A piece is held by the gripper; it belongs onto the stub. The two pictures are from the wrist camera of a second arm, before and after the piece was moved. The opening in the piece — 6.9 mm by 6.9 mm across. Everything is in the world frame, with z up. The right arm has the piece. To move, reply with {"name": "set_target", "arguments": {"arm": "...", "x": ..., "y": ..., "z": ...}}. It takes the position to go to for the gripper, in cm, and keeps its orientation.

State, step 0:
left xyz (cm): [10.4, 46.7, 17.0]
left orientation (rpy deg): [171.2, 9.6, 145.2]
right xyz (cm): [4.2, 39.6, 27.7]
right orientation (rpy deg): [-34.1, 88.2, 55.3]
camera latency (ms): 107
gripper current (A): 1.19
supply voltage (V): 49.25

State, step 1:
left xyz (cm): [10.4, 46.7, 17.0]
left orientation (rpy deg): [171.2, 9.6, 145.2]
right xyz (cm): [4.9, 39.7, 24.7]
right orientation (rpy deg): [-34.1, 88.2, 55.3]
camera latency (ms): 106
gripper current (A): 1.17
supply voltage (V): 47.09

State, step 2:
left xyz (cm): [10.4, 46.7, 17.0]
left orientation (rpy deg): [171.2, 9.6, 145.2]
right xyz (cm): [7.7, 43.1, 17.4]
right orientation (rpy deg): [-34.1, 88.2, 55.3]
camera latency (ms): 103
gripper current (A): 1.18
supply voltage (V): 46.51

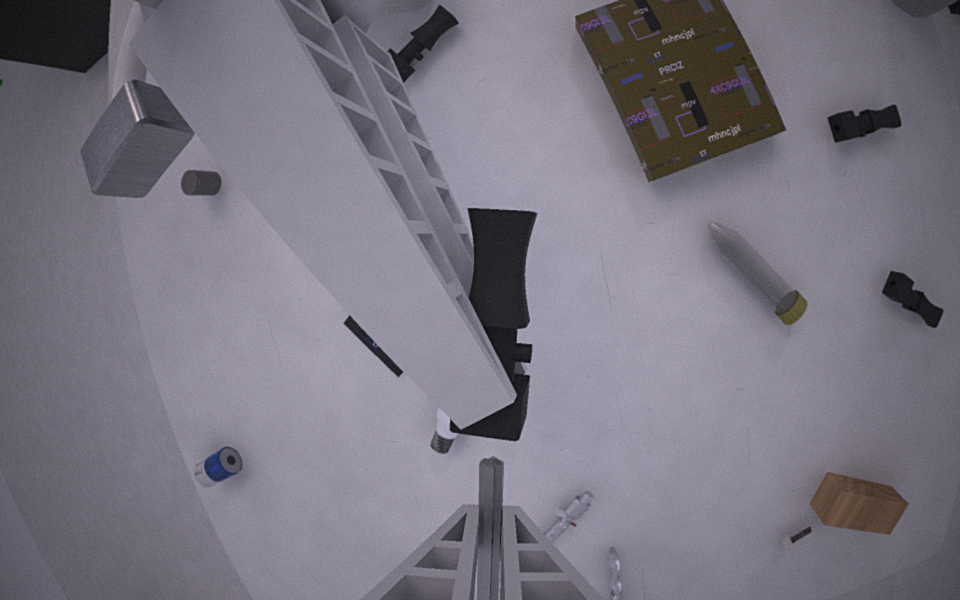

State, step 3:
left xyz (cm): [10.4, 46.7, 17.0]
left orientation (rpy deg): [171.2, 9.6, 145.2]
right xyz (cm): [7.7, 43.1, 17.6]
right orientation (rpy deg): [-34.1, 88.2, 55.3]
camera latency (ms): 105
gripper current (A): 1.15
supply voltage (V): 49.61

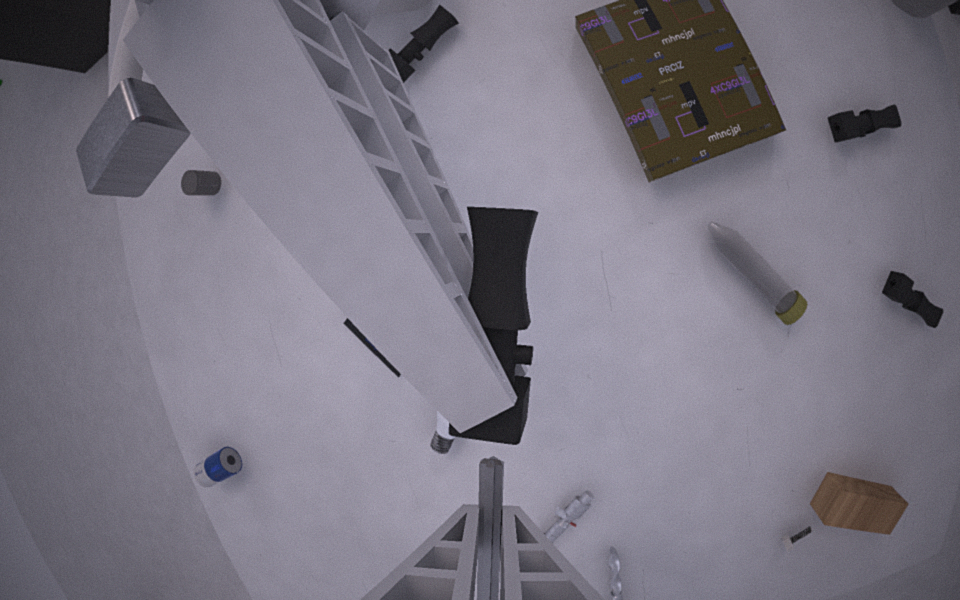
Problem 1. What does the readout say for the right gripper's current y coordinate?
43.1
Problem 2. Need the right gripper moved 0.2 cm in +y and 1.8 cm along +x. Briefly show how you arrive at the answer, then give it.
Now at [7.7, 43.1, 17.6]
Move by [1.8, 0.2, 0.0]
x: 7.7 + 1.8 = 9.5
y: 43.1 + 0.2 = 43.3
z: 17.6 + 0.0 = 17.6
Final answer: {"name": "set_target", "arguments": {"arm": "right", "x": 9.5, "y": 43.3, "z": 17.6}}
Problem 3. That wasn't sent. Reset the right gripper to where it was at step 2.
{"name": "set_target", "arguments": {"arm": "right", "x": 7.7, "y": 43.1, "z": 17.4}}
